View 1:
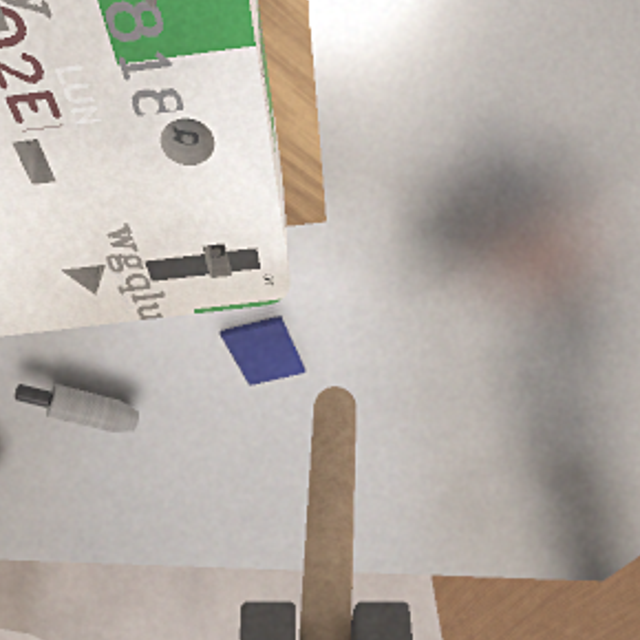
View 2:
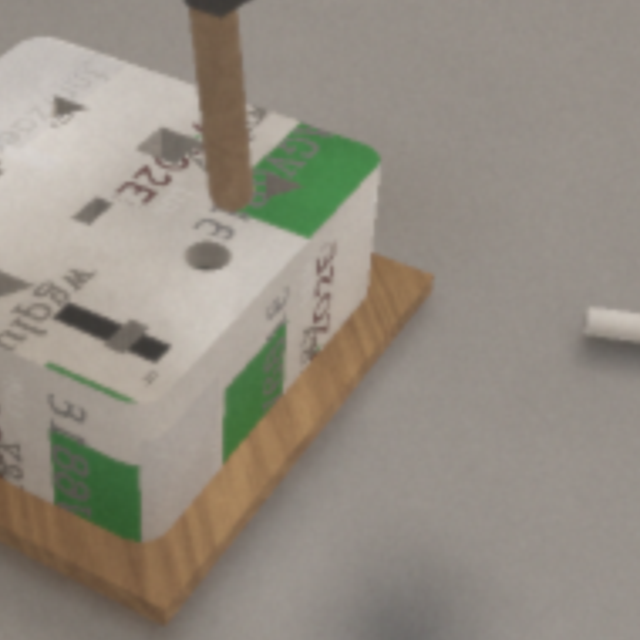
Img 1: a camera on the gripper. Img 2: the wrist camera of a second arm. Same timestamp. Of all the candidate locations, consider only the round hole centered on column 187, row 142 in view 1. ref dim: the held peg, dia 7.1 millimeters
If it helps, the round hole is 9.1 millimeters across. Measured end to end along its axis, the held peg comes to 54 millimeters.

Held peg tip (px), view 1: (335, 390)
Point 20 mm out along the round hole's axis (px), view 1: (184, 222)
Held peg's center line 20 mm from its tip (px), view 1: (331, 495)
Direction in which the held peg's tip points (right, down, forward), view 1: [0.07, -0.83, 0.56]
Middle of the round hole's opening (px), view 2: (207, 256)
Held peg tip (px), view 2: (232, 208)
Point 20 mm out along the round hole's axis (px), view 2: (208, 169)
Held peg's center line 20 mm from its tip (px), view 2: (221, 96)
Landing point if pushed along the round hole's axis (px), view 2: (228, 375)
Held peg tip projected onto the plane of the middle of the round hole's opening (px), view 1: (319, 245)

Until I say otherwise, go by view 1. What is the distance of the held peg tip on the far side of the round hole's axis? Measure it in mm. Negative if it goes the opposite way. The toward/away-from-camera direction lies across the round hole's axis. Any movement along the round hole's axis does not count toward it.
23.9

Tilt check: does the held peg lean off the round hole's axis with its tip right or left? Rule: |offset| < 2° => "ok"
Right

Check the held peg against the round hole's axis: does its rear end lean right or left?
Left

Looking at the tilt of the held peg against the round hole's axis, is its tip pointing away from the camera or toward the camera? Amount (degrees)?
0°

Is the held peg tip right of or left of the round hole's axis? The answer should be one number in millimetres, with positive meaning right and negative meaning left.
22.8

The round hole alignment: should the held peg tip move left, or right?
Left

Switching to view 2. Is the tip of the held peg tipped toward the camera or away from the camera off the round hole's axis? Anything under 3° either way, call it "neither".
Toward
